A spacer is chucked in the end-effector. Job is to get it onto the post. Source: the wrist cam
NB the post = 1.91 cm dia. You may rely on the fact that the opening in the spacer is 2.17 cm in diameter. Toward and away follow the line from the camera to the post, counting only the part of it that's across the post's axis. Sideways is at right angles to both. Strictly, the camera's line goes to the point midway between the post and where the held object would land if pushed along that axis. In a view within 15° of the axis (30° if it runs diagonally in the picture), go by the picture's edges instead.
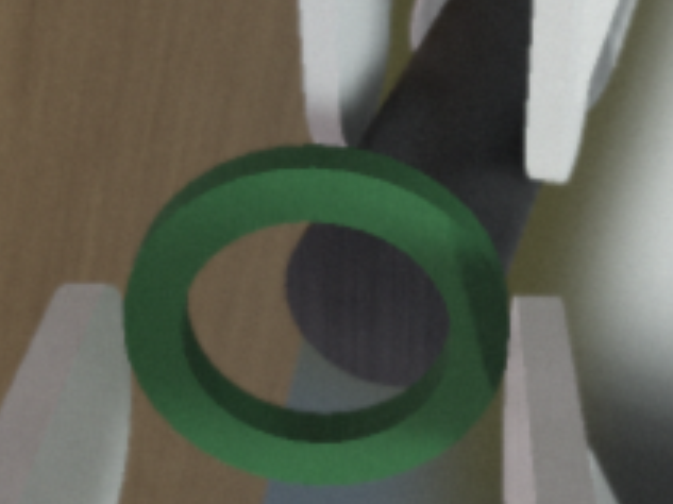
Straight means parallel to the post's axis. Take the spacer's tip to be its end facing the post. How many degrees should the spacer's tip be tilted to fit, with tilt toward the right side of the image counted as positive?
12.4°

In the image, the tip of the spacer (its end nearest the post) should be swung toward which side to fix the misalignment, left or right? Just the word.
right

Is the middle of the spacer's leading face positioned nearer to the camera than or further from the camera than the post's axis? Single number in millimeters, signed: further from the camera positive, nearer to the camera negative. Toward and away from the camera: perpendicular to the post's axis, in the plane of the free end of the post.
-5.3
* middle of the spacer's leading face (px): [319, 308]
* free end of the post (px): [384, 302]
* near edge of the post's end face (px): [425, 225]
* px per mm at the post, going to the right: 11.0
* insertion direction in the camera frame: [0.25, -0.52, 0.81]
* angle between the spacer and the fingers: 0.0°
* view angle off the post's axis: 37.2°
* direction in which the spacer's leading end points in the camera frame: [0.02, -0.54, 0.84]
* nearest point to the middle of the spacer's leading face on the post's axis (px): [347, 378]
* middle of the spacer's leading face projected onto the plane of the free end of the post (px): [360, 235]
